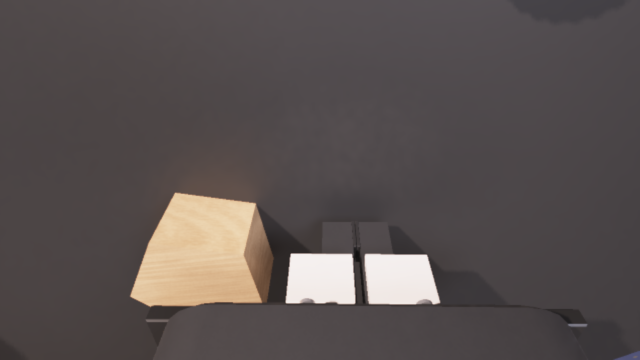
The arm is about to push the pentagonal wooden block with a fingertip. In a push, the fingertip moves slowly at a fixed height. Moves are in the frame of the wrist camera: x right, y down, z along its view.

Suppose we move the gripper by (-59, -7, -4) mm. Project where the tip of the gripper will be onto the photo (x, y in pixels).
(209, 212)

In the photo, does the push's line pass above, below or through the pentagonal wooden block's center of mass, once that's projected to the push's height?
Above it

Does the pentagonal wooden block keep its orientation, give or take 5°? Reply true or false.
false

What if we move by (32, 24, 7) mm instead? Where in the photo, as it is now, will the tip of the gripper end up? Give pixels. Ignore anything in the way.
(427, 281)
